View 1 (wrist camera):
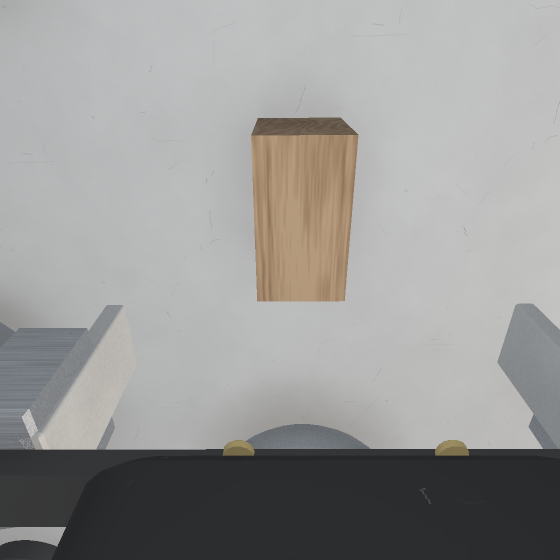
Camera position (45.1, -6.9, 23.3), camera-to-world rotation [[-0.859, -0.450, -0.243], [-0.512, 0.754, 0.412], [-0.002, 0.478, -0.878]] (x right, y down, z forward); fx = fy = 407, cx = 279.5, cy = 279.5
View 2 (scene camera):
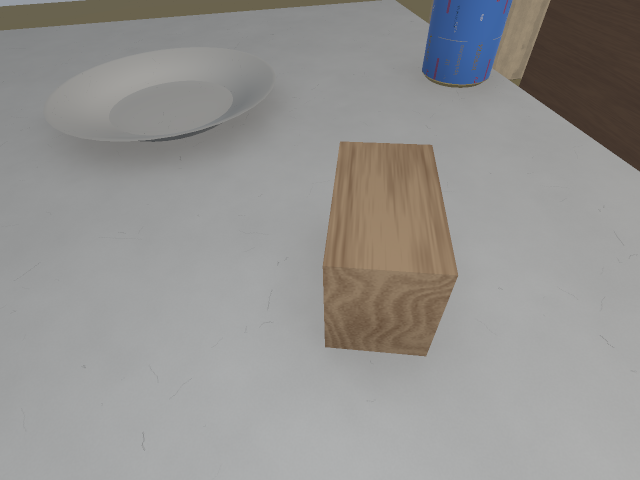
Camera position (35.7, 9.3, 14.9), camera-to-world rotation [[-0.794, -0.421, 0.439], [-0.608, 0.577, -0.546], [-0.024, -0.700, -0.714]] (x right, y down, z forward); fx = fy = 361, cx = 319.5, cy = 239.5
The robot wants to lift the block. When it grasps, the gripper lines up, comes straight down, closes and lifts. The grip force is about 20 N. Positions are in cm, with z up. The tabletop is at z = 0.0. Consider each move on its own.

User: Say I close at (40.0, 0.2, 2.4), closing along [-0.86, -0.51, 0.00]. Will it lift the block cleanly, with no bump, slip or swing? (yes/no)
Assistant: yes

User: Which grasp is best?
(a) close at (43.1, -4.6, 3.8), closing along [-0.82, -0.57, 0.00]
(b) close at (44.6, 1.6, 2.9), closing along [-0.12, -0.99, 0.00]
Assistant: (a)
